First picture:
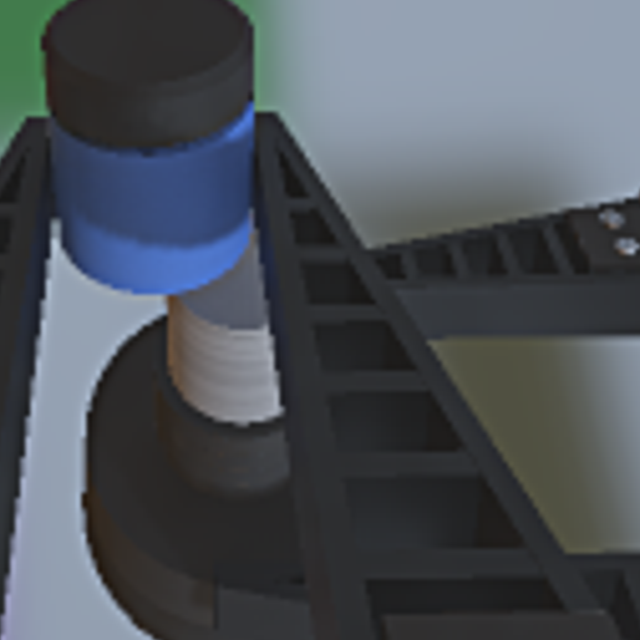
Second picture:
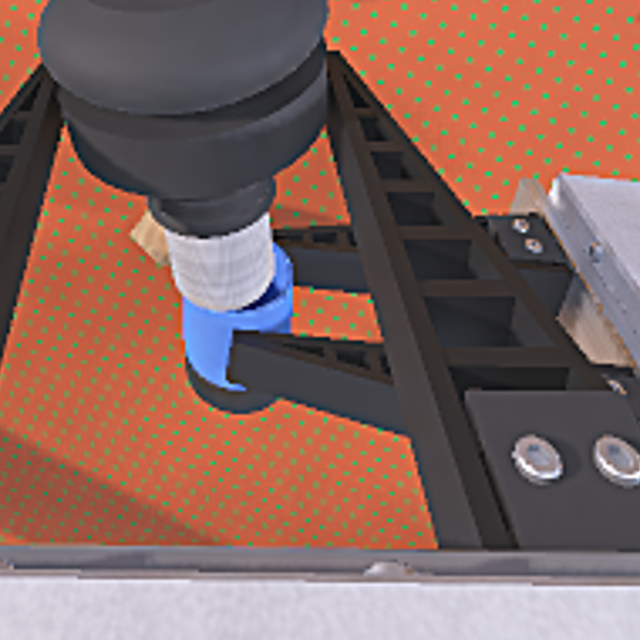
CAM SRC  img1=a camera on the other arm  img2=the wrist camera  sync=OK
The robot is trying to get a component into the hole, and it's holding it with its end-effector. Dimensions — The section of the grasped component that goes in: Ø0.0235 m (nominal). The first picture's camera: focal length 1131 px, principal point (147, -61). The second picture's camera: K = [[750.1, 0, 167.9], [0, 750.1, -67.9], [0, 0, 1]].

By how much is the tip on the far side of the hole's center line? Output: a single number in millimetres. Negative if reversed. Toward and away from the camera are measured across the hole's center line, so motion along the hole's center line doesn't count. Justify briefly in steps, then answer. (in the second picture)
The second picture: tip at (224, 270), hole at (237, 269)
The first picture: tip at (241, 267), hole at (154, 223)
Let g be the gap along the axis, d the offset away from the second picture's camera, and s the offset to the right in the second picture
s ≈ -3.1 mm
In the second picture it looks -0.4 mm out along the axis: 0.71 g + 0.71 d + 0.01 s = -0.4
In the first picture it looks 13.1 mm across the axis (right is positive): -1.0 d + 0.03 s = 13.1
Solving: g = 12.7 mm, d = -13.2 mm
Answer: -13.2
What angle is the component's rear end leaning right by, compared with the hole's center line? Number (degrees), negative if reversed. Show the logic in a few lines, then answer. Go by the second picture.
Tip at (224, 270)
50 mm back along its center line: (193, 86)
If it were straight, that would be at (223, 84)
The difference has a component of 29.3 px left
At about 4.82 px/mm, that's 29.3 / 4.82 = 6.1 mm
Its rear end leans asin(6.1 / 50) = 7° that way, so its tip points right
Answer: -7
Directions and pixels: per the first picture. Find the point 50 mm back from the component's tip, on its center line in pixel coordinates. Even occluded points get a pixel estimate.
(236, 445)
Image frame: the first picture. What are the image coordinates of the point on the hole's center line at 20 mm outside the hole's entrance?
(157, 321)
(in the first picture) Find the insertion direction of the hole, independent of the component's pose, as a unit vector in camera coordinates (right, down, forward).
[-0.03, -0.87, -0.48]
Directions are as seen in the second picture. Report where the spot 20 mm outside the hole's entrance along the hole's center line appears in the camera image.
(237, 206)
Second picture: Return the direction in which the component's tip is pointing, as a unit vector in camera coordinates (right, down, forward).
[0.15, 0.92, 0.35]
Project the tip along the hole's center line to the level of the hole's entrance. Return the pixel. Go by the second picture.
(225, 312)
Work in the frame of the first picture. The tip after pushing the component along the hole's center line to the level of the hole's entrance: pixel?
(242, 204)
